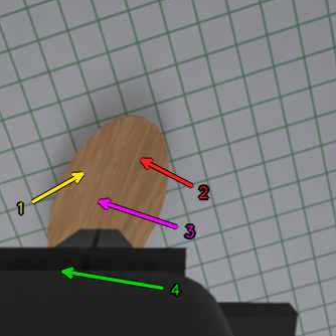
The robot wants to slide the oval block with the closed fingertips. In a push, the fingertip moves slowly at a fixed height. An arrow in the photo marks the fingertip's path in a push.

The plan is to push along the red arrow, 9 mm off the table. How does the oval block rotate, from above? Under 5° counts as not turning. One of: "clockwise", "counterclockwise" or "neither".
counterclockwise
